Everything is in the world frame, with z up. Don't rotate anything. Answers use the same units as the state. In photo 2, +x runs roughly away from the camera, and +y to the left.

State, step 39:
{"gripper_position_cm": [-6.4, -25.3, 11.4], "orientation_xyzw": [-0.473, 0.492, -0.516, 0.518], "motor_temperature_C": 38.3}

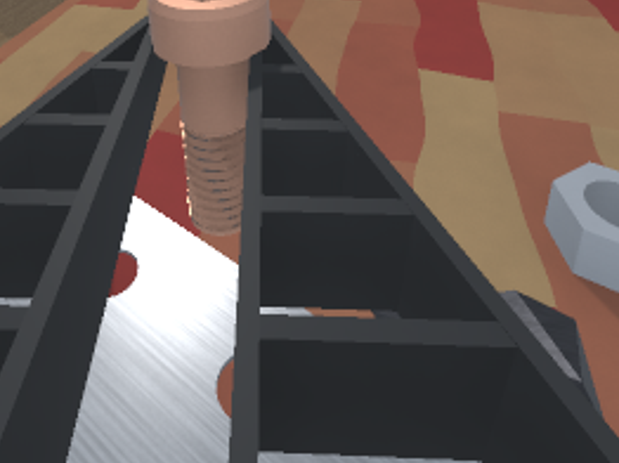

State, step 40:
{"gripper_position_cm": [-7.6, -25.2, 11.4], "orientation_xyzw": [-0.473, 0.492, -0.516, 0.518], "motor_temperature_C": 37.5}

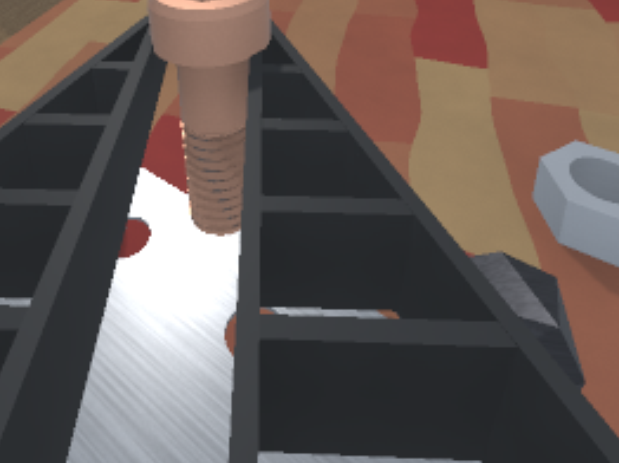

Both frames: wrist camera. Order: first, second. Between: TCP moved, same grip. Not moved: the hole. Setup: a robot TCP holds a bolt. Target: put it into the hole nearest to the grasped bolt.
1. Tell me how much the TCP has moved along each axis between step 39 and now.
[-1.2, 0.1, 0.0]
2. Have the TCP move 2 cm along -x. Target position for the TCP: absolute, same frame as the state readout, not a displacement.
[-9.6, -25.2, 11.4]
